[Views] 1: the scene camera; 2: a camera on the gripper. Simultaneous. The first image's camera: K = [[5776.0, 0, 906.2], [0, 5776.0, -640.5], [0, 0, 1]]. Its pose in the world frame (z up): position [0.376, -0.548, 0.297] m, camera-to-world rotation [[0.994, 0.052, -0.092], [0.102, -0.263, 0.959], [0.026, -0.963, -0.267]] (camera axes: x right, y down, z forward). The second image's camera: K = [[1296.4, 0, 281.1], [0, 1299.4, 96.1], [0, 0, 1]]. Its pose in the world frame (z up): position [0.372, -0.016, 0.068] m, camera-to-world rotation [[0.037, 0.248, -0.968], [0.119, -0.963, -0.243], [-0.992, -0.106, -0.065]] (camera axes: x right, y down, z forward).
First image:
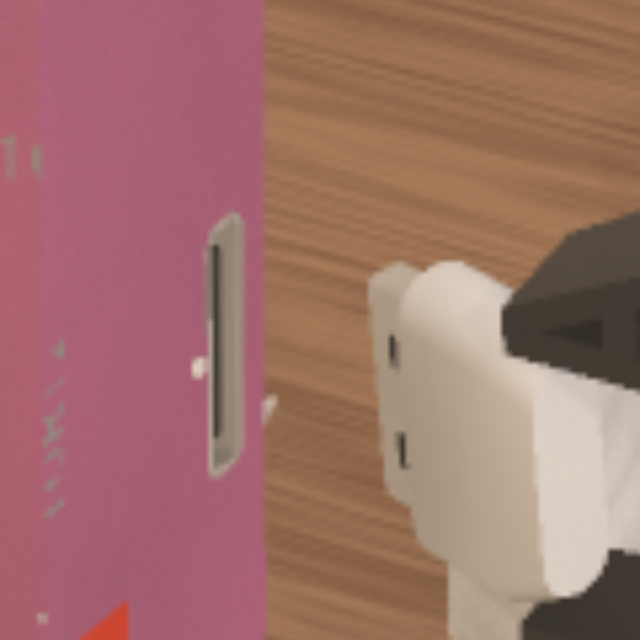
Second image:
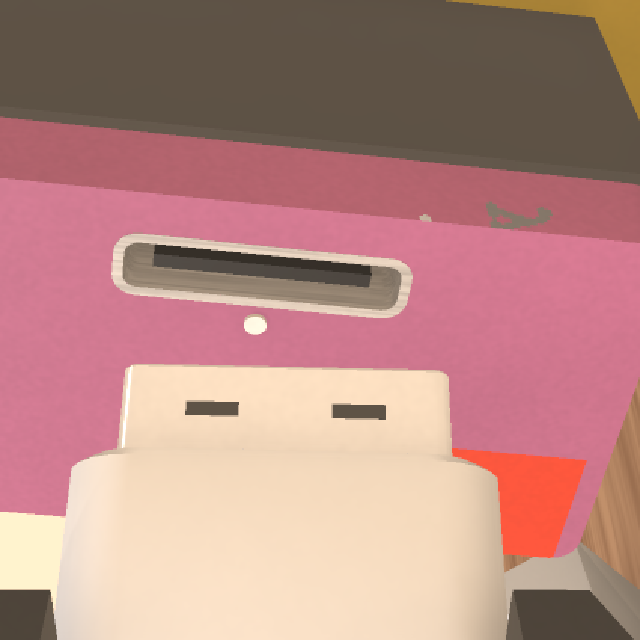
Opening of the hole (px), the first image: [224, 345]
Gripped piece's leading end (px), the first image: [395, 378]
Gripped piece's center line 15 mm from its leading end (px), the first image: [496, 437]
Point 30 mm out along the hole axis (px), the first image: [510, 407]
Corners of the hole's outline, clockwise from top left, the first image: [210, 236], [236, 217], [238, 451], [212, 472]
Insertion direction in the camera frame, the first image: [-0.92, -0.13, 0.37]
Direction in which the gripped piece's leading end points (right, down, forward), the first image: [-0.68, -0.24, 0.69]
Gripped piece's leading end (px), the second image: [286, 377]
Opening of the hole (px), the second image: [262, 276]
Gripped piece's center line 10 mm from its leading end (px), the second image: [283, 512]
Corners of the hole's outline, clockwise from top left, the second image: [125, 240], [404, 268], [394, 311], [121, 285]
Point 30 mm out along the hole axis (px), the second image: [256, 563]
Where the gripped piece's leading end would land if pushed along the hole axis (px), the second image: [285, 244]
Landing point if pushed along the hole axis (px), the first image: [244, 345]
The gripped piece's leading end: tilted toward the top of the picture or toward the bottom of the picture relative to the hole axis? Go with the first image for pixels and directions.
Up
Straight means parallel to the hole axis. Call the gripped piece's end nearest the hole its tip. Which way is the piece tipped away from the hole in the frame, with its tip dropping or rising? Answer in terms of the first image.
rising
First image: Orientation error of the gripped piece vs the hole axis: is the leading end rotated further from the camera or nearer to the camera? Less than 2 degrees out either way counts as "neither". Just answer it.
Further
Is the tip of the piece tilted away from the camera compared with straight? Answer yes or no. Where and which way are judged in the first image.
yes
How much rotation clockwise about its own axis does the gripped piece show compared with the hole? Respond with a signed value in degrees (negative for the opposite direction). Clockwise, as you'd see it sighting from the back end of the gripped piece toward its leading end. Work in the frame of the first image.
-7
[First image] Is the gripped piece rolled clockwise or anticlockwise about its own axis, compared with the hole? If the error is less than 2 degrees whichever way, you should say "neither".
Anticlockwise
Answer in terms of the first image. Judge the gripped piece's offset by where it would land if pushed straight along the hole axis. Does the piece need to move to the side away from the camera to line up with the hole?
No
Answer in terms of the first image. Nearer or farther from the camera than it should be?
farther
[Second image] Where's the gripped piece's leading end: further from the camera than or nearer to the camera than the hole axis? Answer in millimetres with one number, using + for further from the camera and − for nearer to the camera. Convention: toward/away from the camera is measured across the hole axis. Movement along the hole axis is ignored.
-3.5
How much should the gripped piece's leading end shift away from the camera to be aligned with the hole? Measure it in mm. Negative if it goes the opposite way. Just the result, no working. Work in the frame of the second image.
3.5
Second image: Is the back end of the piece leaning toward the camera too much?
No
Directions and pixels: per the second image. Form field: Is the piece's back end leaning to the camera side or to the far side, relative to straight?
The back end leans 24° to the far side.
